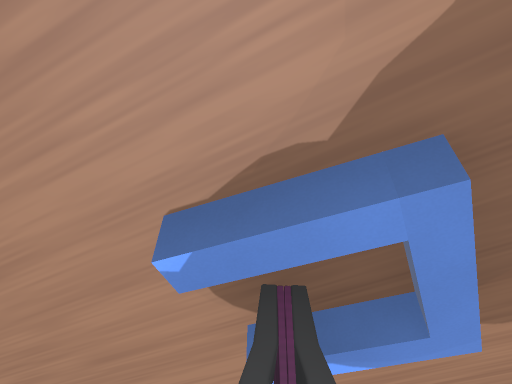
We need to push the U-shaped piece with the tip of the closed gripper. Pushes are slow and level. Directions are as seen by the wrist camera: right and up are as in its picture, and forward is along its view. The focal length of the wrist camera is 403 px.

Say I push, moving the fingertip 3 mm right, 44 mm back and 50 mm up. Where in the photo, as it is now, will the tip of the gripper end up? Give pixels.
[309, 124]

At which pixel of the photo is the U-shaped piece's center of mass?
[356, 282]

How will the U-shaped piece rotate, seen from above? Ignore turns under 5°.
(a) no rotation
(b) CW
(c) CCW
b

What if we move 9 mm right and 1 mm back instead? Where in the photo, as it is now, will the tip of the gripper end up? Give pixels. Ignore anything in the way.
[309, 307]
